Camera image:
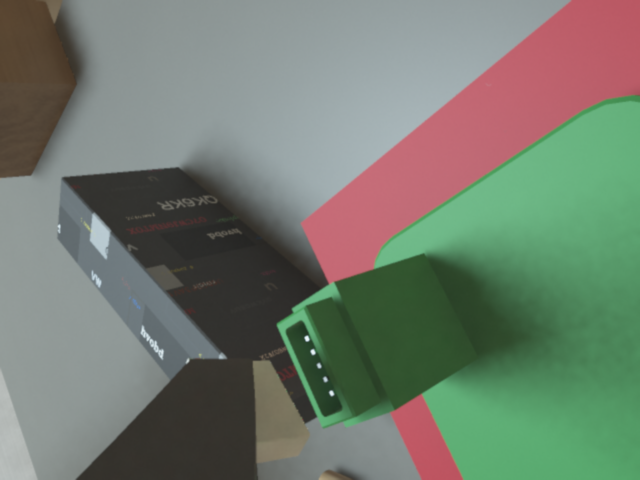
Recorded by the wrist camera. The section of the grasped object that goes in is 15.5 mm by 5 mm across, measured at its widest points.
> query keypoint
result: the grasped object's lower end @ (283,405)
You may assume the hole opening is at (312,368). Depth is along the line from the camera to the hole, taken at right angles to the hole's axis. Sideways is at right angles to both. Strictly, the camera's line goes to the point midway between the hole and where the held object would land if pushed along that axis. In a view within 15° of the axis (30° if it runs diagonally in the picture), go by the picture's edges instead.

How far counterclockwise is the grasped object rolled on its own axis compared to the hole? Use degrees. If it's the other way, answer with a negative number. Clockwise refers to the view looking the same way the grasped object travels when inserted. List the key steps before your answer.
Across its leading end, its midline runs from (264,369) to (305,446)
Matched to the hole, that would run from (275,357) to (293,457)
So it's rolled about 29° counterclockwise
Answer: +29
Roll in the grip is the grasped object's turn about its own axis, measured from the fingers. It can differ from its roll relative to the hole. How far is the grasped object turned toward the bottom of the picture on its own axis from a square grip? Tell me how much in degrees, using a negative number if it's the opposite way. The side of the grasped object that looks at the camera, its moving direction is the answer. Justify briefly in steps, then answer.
Across its leading end, its midline runs from (264,369) to (305,446)
Square in the fingers, that would run from (259,384) to (311,429)
So it's rolled about 22° toward the bottom of the picture
Answer: +22
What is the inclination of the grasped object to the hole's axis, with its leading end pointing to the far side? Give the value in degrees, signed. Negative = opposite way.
-1
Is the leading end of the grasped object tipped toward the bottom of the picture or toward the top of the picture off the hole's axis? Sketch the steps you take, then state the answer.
Leading end at (283,405)
10 mm back along its center line: (227,412)
If it were straight, that would be at (233,431)
The difference has a component of 19.5 px toward the top of the picture
At about 7.01 px/mm, that's 19.5 / 7.01 = 2.8 mm
Its tail end leans asin(2.8 / 10) = 16° that way, so its leading end points toward the bottom of the picture
Answer: down
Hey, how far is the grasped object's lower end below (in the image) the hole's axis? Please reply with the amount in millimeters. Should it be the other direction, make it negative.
+3.3
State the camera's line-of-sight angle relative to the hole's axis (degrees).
50
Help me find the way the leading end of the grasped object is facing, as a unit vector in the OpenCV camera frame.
[0.79, 0.08, 0.60]
